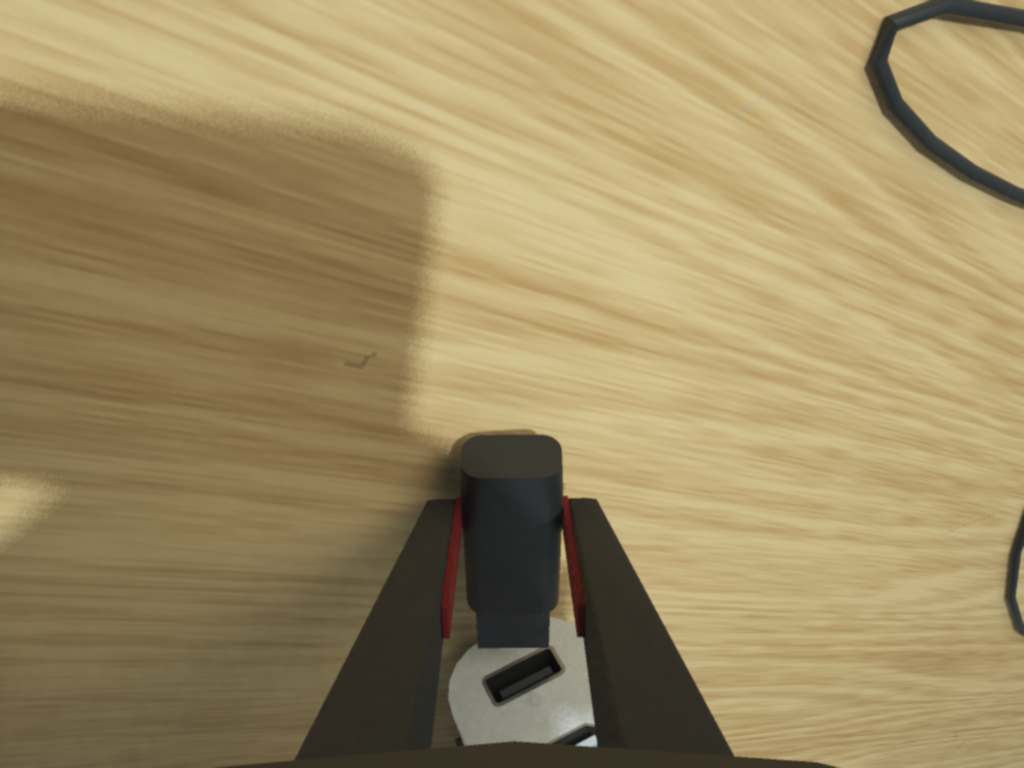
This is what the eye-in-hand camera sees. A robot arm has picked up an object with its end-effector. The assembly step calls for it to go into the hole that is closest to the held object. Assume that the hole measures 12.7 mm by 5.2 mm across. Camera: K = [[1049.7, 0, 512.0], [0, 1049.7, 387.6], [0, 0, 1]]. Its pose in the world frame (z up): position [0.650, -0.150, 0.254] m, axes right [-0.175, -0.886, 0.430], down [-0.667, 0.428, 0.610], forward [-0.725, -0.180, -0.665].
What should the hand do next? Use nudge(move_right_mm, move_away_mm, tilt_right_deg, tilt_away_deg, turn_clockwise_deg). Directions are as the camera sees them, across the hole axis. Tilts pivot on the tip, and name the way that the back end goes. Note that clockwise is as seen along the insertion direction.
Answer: nudge(0.1, -3.3, -8, -3, -25)
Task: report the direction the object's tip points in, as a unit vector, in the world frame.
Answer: [-0.98, 0.19, 0.01]
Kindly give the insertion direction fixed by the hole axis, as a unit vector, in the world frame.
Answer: [-1.00, 0.05, 0.00]
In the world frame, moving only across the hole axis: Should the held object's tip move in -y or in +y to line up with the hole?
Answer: +y
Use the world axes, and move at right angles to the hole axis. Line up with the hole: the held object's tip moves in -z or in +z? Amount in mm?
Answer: +z, 3 mm
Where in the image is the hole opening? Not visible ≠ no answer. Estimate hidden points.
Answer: (523,675)
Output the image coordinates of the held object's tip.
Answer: (513,637)
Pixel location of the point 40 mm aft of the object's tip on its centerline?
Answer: (511,475)
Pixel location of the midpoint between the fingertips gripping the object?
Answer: (512,509)
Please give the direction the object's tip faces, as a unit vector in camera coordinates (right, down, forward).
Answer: [0.01, 0.74, 0.67]
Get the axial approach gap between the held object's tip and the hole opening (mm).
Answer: 7 mm
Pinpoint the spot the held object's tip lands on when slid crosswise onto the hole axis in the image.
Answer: (518,654)
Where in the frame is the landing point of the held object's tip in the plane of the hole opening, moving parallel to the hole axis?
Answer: (518,659)
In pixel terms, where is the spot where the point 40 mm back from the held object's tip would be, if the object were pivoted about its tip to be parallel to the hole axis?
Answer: (475,492)
